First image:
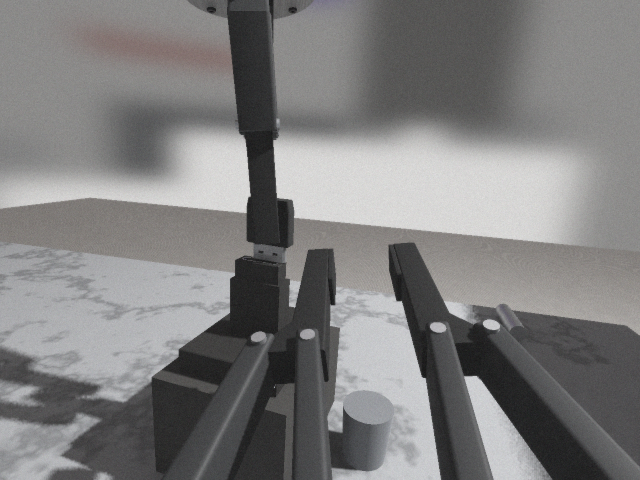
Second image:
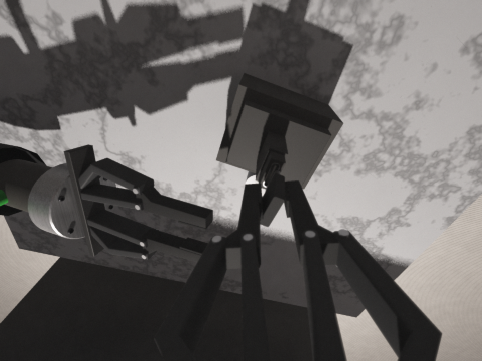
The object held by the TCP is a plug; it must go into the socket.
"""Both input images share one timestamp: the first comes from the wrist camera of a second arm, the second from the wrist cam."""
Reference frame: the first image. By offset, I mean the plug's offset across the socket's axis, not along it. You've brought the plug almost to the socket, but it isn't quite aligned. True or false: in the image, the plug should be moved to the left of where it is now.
True
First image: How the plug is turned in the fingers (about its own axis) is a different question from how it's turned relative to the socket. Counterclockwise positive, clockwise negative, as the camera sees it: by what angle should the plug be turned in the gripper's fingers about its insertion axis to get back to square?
26.7°
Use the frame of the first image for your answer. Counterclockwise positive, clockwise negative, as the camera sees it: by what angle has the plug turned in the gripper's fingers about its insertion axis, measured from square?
-26.7°
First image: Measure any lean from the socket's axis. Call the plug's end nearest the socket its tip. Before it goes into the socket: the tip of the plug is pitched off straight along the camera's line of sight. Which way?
Away from the lens
